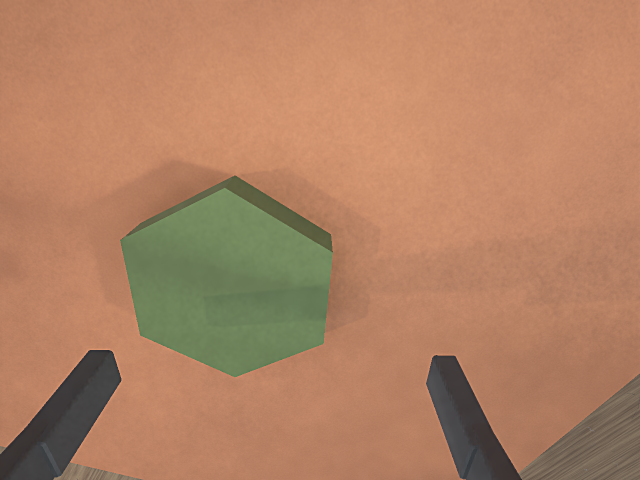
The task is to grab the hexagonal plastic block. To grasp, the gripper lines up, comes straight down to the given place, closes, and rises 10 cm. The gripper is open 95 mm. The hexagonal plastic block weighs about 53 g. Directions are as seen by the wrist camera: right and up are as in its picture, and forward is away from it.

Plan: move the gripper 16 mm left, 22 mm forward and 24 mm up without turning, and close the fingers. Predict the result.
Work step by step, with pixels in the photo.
Open fingertips: (111, 277) and (367, 282)
Their height above the table: 6 mm
Way in: clear.
The fingers overlap it by 8 mm from their tips.
Width at the pads: 69 mm
Once gripped, the pads press on it head-on.
Weight: about 53 g
Center of mass: (234, 285), 2 mm horizontally from the middle of where it's gripped
The pads can hold that.
Answer: It's held firmly, and lifts cleanly.

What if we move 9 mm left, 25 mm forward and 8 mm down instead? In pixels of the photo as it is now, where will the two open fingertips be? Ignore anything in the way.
(134, 362) and (384, 366)

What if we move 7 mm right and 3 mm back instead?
(135, 369) and (455, 373)

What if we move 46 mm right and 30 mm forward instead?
(280, 336) and (518, 340)

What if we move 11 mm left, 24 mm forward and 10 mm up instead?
(127, 315) and (378, 320)

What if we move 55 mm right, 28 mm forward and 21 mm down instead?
(305, 391) and (545, 394)

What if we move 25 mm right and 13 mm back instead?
(183, 383) and (535, 387)
